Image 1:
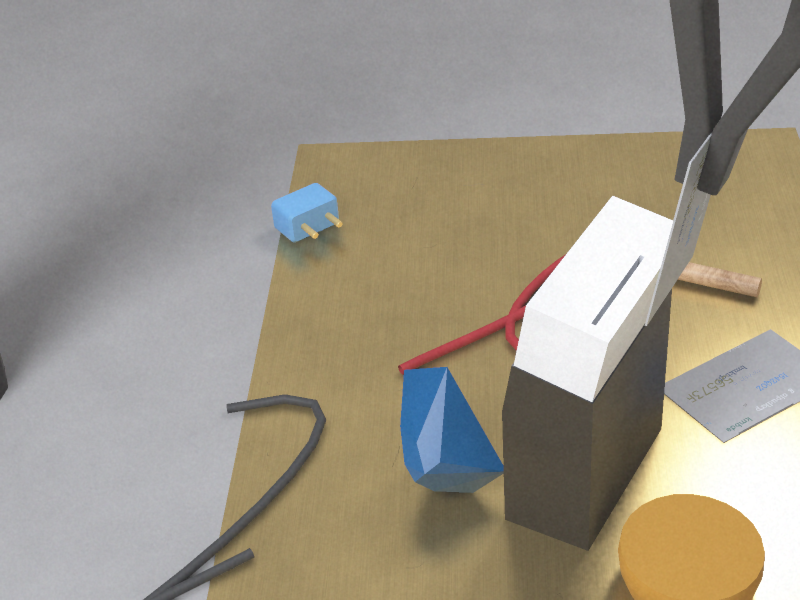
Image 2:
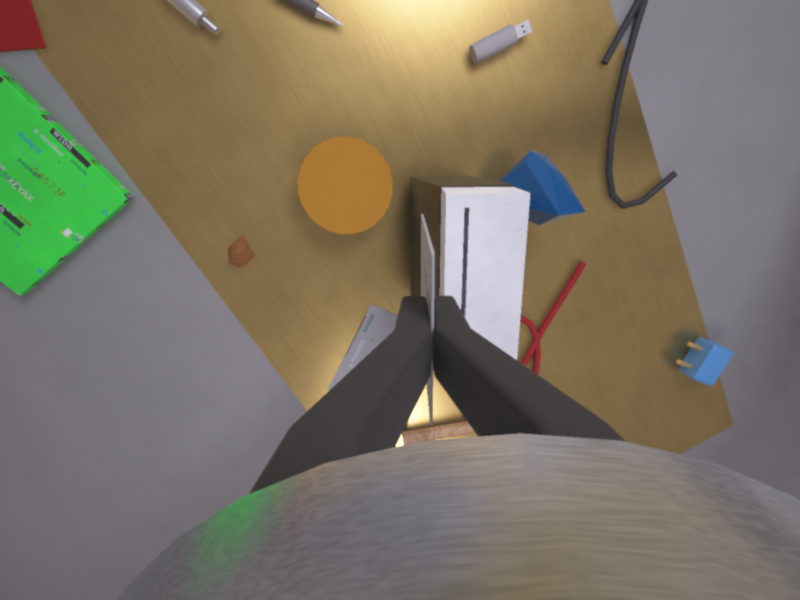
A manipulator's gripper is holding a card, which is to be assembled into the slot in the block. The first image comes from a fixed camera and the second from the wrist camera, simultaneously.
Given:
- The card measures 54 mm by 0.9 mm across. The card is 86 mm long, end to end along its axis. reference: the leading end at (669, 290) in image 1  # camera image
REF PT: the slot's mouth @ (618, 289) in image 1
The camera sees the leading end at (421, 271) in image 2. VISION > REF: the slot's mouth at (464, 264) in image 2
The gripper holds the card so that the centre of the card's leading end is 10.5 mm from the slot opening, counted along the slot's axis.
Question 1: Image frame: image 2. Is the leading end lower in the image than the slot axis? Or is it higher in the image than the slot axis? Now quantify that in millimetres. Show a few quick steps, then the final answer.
Leading end at (421, 271), slot at (464, 264)
Gap along the axis ≈ 10.5 mm
Pushed straight in, it lands at (421, 265)
Its miss has a component of 2.0 px down in the image
Scale that way ≈ 1.96 px/mm
Offset = 2.0 / 1.96 = 1.0 mm
So: lower, 1.0 mm
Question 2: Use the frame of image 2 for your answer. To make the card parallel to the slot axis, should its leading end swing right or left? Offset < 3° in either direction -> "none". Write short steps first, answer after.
Leading end at (421, 271)
50 mm back along its center line: (426, 305)
If it were straight, that would be at (424, 306)
The difference has a component of 2.0 px right
At about 2.72 px/mm, that's 2.0 / 2.72 = 0.7 mm
Its rear end leans asin(0.7 / 50) = 1° that way, so its leading end points left
So: none
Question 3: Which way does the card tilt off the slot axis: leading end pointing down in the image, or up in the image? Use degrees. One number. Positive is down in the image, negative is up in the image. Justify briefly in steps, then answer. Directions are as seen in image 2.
Leading end at (421, 271)
50 mm back along its center line: (426, 305)
If it were straight, that would be at (424, 306)
The difference has a component of 1.4 px up in the image
At about 2.56 px/mm, that's 1.4 / 2.56 = 0.5 mm
Its rear end leans asin(0.5 / 50) = 1° that way, so its leading end points down in the image
So: 1
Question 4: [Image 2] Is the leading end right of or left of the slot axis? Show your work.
Leading end at (421, 271), slot at (464, 264)
Gap along the axis ≈ 10.5 mm
Pushed straight in, it lands at (421, 265)
Its miss has a component of 43.3 px left
Scale that way ≈ 2.01 px/mm
Offset = 43.3 / 2.01 = 21.5 mm
So: left
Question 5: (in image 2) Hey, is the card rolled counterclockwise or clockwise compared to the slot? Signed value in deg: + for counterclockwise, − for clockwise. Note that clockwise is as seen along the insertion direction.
0
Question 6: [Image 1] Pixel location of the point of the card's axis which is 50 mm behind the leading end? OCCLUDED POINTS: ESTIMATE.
(694, 200)
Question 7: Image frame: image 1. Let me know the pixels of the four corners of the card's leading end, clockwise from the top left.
(689, 257), (691, 258), (647, 324), (645, 323)
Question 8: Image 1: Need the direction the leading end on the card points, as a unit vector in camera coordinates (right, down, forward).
[-0.07, 0.73, 0.68]
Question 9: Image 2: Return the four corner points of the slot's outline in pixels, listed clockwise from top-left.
(464, 207), (469, 207), (465, 316), (460, 316)
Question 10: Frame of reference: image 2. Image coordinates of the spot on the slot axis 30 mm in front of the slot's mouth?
(472, 281)
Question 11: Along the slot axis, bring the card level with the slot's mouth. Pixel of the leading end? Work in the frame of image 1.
(664, 307)
